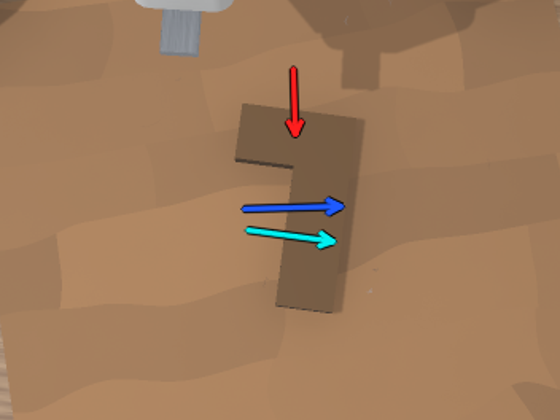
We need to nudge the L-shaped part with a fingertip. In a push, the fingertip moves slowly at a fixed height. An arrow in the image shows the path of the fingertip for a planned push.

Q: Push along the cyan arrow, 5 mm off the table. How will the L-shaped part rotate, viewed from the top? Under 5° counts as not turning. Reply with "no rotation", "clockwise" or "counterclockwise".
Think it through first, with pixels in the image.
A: The push goes from (248, 230) to (332, 241).
In the image, it goes mostly right.
The center of mass is at (304, 194).
The push's line passes below the center of mass.
Pushing right, below the center of mass, turns it counterclockwise.
Answer: counterclockwise
